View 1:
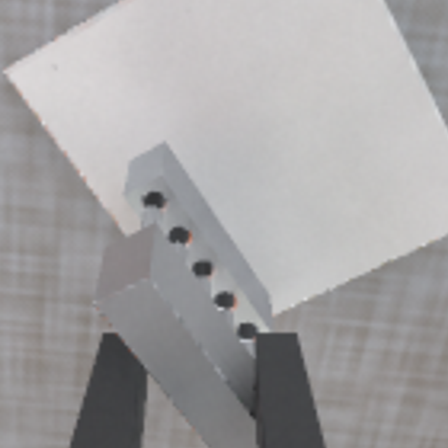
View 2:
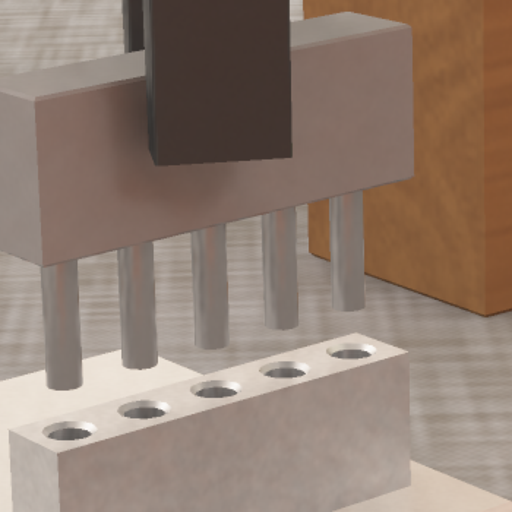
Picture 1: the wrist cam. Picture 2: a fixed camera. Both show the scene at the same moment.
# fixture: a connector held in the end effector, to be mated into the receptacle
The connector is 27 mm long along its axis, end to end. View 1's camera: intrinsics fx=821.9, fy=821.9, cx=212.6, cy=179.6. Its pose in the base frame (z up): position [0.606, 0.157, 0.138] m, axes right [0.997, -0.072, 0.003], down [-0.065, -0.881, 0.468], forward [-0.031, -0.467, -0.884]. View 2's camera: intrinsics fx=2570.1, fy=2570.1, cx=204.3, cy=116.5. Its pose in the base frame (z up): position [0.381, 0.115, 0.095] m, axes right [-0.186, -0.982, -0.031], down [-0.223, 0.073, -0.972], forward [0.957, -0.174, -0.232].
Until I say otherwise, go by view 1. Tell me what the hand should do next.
It's lined up and straight, so slide it straight in.
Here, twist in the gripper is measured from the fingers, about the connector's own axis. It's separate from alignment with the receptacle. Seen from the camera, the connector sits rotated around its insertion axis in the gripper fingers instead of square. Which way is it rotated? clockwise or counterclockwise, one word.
counterclockwise
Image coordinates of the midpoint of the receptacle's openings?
[202, 270]
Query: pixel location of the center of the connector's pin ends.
[201, 284]
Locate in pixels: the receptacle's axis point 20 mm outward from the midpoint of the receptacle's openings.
[201, 343]
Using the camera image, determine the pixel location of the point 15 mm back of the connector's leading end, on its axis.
[200, 339]
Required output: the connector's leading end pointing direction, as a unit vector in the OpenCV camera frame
[0.00, -0.46, 0.89]
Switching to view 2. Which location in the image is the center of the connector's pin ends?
[212, 343]
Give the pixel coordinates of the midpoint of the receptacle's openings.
[216, 389]
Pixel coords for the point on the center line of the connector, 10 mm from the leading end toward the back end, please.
[208, 237]
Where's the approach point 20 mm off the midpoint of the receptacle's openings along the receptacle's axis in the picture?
[209, 175]
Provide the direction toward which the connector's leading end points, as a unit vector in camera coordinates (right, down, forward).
[0.03, 0.97, 0.24]
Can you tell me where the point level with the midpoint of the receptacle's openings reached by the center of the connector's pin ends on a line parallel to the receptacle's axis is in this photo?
[213, 389]
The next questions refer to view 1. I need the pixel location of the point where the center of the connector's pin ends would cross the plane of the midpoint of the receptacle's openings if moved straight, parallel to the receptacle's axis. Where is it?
[202, 269]
